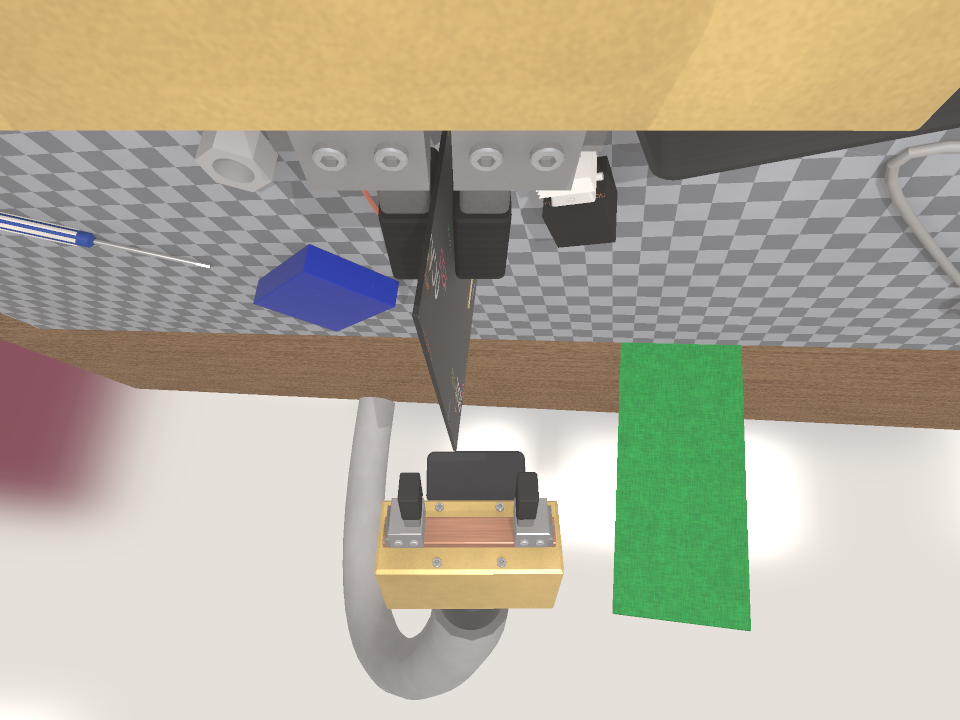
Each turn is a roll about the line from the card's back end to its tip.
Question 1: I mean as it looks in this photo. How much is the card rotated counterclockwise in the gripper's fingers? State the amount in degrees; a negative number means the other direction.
-7

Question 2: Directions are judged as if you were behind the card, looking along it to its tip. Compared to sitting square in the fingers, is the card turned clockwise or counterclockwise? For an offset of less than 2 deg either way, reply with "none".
Clockwise

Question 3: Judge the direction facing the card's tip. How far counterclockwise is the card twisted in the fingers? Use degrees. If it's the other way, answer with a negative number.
7
